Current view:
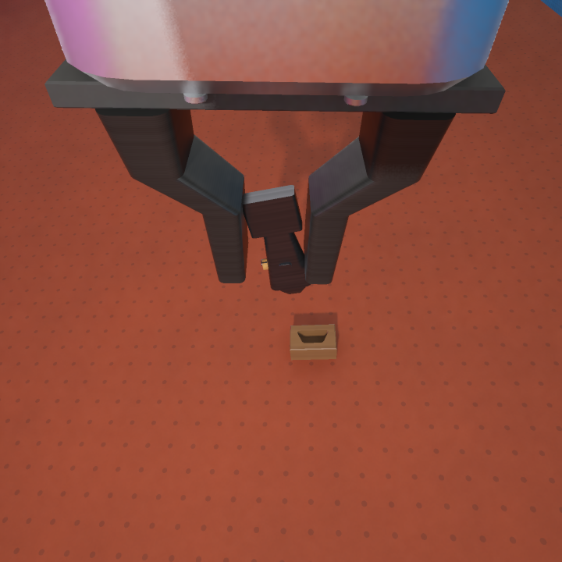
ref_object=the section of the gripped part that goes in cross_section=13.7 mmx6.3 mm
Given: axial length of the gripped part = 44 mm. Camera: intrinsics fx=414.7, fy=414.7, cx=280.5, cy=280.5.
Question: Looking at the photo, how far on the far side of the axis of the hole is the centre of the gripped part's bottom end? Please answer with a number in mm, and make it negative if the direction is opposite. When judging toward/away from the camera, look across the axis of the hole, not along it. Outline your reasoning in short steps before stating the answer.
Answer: Tip at (294, 290), hole at (312, 336)
Gap along the axis ≈ 42.8 mm
Pushed straight in, it lands at (300, 351)
Its miss has a component of 14.0 px toward the camera
Scale that way ≈ 1.83 px/mm
Offset = 14.0 / 1.83 = 7.7 mm
Answer: -7.7
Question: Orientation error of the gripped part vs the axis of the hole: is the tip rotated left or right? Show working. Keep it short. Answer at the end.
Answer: Tip at (294, 290)
30 mm back along its center line: (277, 230)
If it were straight, that would be at (288, 230)
The difference has a component of 11.5 px left
At about 3.05 px/mm, that's 11.5 / 3.05 = 3.8 mm
Its upper end leans asin(3.8 / 30) = 7° that way, so its tip points right
Answer: Right
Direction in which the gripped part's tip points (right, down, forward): [0.21, 0.67, 0.71]
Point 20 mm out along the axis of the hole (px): (311, 310)
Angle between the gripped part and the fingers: 13°
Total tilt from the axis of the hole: 7°
